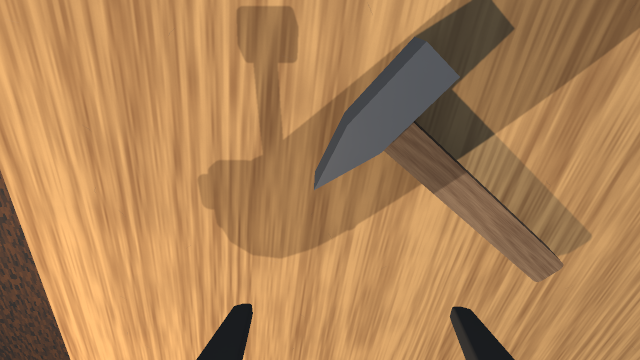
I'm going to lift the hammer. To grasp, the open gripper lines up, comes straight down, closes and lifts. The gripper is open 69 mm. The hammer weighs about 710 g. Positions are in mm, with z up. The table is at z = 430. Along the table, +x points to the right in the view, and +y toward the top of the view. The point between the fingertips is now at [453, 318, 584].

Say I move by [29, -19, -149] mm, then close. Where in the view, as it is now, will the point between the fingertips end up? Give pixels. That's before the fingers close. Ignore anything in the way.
[374, 170]

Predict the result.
A finger hits the hammer on the way in.

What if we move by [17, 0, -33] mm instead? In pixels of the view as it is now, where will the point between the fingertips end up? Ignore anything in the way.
[385, 249]
